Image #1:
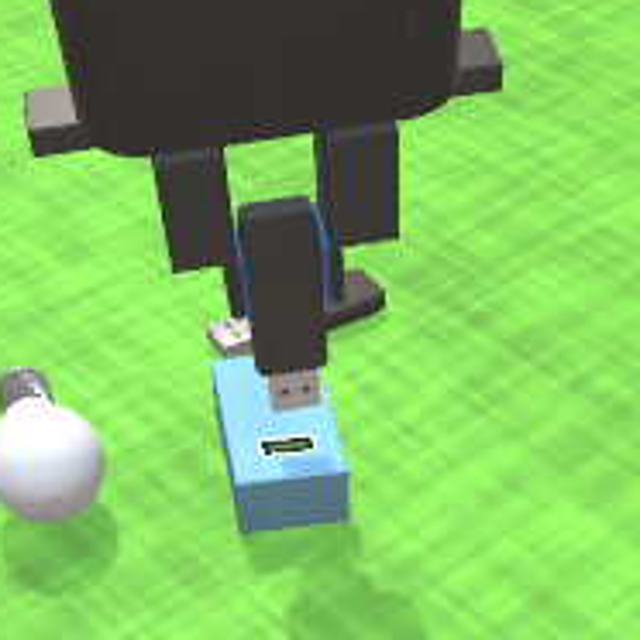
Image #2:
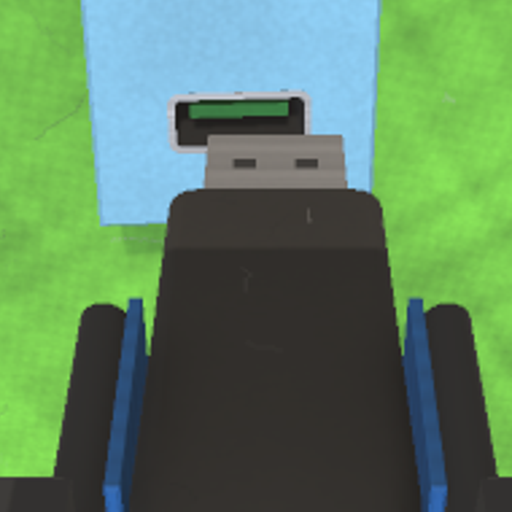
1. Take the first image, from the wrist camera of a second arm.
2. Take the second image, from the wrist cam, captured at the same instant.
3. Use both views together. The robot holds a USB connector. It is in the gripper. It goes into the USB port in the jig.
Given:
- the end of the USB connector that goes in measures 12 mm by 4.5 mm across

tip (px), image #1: [296, 403]
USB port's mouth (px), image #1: [287, 445]
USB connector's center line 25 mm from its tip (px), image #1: [286, 317]
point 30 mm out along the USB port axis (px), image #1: [284, 346]
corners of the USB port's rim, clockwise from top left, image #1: [261, 442], [310, 436], [314, 449], [264, 455]
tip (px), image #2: [275, 155]
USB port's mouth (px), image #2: [240, 122]
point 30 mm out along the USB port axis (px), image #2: [256, 297]
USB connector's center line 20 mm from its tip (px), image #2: [275, 277]
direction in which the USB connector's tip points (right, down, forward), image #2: [0.00, -0.54, 0.84]
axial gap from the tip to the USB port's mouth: 11.0 mm
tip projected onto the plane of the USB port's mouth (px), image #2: [267, 101]
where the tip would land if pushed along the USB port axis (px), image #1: [296, 438]

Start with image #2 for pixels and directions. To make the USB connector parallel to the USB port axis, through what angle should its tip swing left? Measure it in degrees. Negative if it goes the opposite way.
4

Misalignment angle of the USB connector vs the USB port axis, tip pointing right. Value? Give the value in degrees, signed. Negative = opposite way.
4

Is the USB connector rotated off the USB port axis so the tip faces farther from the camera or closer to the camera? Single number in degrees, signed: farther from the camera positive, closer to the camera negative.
1

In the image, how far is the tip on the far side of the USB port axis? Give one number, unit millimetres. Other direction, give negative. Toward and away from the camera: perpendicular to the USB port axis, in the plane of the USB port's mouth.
-2.0

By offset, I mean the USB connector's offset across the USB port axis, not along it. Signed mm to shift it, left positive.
2.9 mm

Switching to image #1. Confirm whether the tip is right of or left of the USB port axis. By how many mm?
2.4 mm right

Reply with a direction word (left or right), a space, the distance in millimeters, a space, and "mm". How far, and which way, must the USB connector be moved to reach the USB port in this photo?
left 2.4 mm
